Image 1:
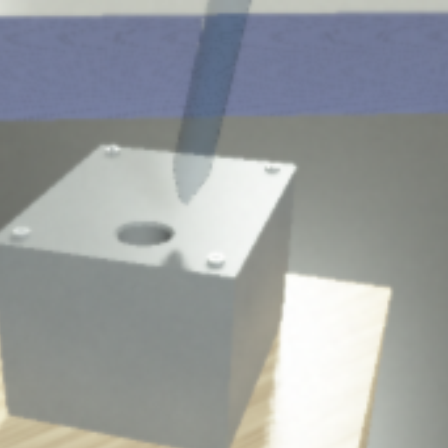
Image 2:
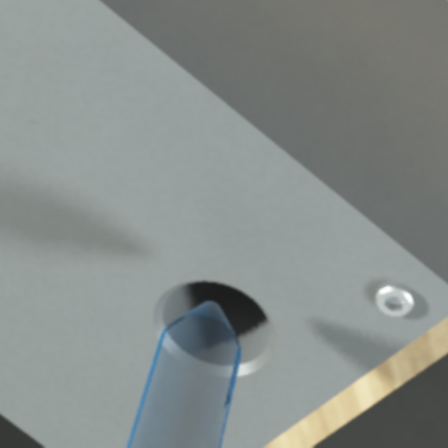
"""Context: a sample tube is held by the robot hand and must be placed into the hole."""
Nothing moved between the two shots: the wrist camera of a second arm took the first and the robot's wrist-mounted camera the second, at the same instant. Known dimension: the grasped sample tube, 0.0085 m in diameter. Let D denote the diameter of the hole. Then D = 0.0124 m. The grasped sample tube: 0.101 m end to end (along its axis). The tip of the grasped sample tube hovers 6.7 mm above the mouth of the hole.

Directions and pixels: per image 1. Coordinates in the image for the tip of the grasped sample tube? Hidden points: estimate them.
(184, 201)

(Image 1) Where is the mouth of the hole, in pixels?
(144, 233)

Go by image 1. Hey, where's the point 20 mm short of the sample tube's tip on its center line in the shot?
(203, 116)

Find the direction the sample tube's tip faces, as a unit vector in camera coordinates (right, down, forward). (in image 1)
[-0.19, 0.83, 0.53]

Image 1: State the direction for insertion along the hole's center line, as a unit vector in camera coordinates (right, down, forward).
[0.00, 0.86, 0.51]

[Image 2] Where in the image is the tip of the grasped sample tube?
(210, 309)

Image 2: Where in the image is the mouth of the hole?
(214, 329)

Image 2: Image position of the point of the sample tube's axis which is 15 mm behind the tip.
(188, 393)

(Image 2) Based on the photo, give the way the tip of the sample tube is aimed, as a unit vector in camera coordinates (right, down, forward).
[0.13, -0.41, 0.90]

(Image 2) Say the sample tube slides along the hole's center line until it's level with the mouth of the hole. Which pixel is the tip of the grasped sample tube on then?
(226, 268)

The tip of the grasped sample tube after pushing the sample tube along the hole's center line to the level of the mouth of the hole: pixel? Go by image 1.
(183, 229)

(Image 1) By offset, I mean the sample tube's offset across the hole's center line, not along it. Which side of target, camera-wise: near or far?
Far.

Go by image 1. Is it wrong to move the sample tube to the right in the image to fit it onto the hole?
Yes

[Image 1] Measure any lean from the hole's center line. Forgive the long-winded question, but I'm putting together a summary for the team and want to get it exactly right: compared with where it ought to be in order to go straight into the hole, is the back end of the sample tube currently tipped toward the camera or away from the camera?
Toward

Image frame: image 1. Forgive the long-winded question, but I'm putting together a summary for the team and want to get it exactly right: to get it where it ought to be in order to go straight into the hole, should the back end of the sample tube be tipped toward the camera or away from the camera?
Away

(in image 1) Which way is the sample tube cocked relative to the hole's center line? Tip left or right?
left

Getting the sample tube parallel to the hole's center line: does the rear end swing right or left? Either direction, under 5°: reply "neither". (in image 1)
left

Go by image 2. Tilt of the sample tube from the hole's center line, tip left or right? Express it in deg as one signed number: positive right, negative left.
-3

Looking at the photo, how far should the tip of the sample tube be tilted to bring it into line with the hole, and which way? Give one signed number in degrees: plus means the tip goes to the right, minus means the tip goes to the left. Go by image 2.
3°
